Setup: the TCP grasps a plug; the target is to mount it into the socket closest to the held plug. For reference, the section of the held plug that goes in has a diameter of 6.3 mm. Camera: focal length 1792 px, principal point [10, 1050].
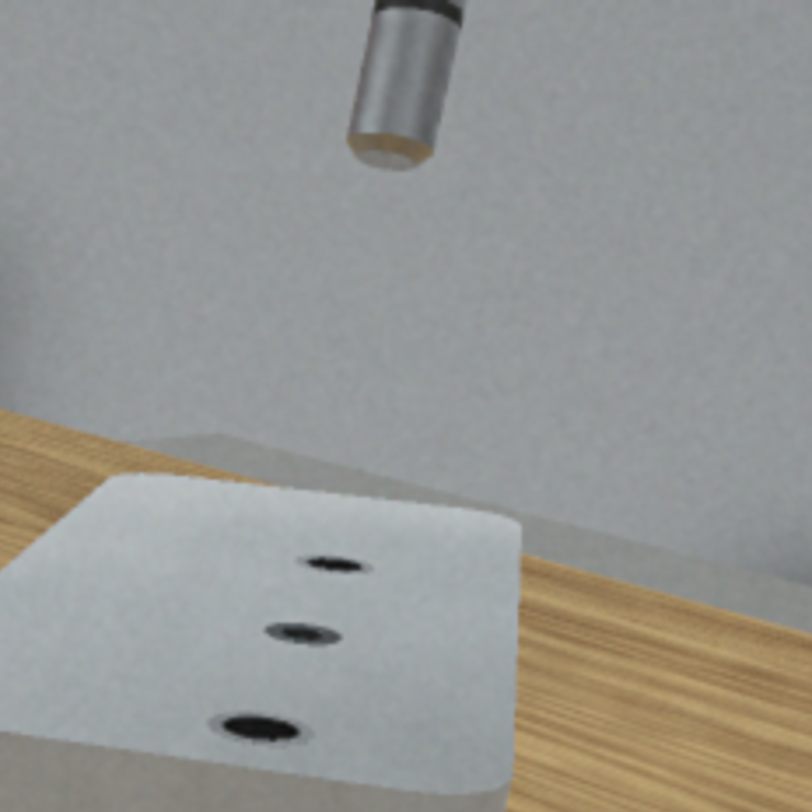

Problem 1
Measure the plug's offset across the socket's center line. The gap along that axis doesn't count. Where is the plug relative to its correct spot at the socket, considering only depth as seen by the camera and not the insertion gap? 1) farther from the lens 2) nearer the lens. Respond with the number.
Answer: 2

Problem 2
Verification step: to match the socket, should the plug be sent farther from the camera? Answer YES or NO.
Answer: YES

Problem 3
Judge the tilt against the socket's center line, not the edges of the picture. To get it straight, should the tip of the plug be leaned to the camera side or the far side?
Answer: Lean it 16° to the far side.

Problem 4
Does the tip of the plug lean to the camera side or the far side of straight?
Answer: It leans to the camera side, by 16°.

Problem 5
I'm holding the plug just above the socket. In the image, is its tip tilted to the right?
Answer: No

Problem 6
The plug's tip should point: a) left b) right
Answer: b

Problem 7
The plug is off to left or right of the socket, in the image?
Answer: Right

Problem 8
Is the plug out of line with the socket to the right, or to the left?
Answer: right
